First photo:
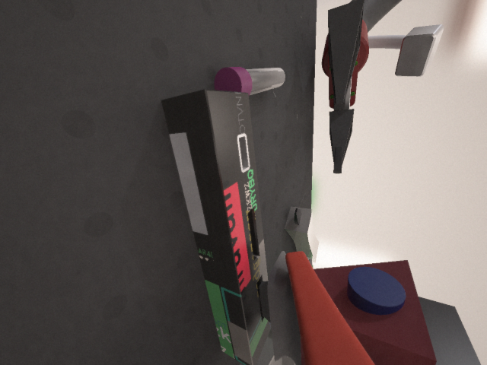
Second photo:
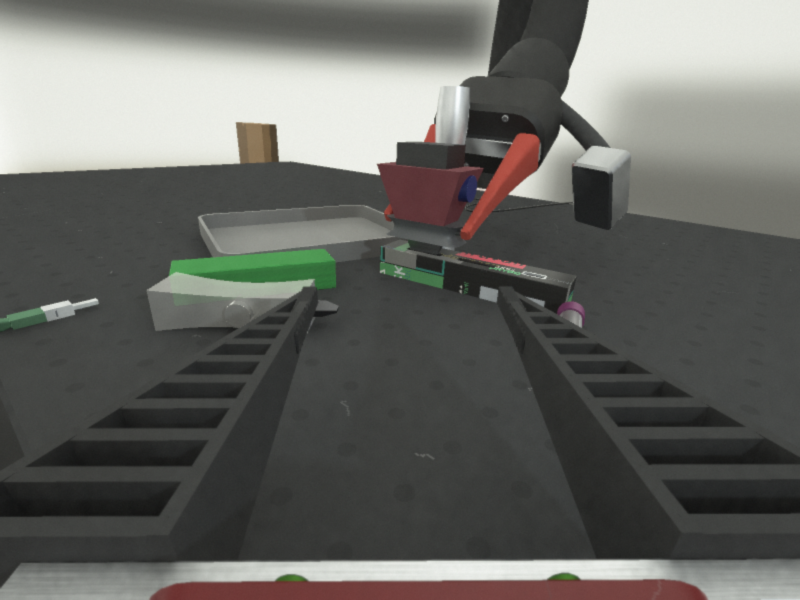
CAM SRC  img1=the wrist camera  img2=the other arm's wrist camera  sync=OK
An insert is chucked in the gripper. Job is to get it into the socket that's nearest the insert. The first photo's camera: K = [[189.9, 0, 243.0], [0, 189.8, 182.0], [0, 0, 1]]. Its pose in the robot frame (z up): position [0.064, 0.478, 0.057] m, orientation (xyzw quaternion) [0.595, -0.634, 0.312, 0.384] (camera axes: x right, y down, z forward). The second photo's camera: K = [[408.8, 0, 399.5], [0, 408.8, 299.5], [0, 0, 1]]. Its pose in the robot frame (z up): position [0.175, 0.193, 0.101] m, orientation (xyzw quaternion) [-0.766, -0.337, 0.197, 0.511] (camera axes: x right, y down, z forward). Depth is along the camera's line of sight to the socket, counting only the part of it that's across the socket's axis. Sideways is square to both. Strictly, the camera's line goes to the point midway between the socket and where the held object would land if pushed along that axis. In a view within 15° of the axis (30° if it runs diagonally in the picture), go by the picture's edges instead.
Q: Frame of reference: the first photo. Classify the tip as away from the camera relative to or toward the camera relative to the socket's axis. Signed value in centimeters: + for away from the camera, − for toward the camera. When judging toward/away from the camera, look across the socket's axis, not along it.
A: 0.00
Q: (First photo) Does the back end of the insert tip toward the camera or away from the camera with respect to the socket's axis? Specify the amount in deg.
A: 0°
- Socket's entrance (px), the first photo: [261, 298]
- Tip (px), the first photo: [262, 299]
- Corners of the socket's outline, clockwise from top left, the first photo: [261, 276], [265, 312], [262, 320], [257, 283]
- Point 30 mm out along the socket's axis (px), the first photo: [325, 325]
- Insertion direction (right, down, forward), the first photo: [-0.86, -0.06, 0.51]
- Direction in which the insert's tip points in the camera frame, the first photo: [-0.86, -0.06, 0.51]
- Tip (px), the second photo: [424, 251]
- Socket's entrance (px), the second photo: [424, 251]
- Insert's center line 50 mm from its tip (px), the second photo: [429, 175]
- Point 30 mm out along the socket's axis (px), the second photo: [427, 207]
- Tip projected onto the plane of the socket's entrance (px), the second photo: [424, 251]
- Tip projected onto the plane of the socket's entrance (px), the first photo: [261, 298]
